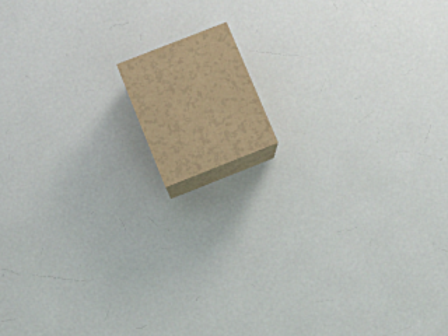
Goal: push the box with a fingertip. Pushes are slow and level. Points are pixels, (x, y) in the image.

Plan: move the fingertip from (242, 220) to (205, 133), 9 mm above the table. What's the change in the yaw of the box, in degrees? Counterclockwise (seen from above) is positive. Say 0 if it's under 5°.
0
